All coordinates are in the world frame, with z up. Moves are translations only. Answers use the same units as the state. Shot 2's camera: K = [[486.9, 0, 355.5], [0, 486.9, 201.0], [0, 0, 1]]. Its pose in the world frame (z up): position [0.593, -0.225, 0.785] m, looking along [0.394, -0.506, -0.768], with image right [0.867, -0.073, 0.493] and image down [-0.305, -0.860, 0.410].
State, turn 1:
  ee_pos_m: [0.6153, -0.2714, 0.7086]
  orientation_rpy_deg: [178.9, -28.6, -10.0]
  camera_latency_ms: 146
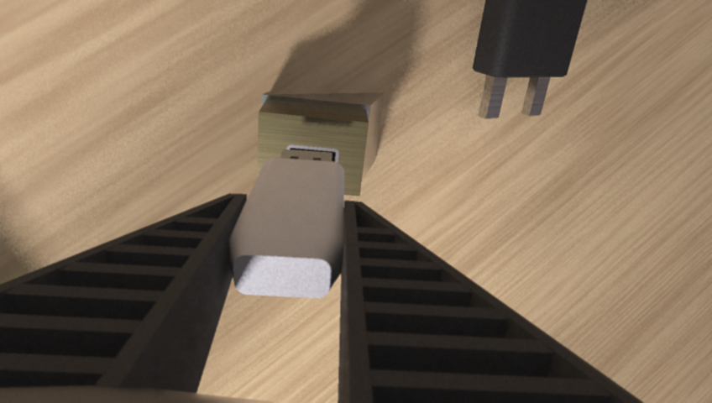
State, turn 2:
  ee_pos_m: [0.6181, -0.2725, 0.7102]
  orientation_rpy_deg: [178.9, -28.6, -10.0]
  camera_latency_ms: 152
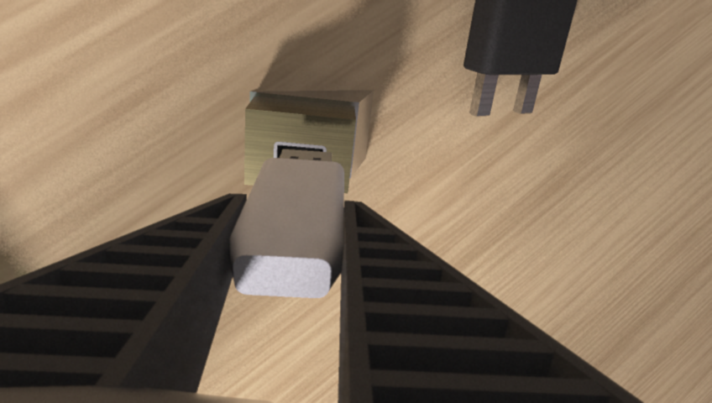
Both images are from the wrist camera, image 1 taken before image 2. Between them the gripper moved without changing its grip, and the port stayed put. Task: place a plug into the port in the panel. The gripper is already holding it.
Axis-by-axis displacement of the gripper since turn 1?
[0.0028, -0.0011, 0.0016]

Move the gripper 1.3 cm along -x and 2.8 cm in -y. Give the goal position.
[0.6051, -0.3005, 0.7102]
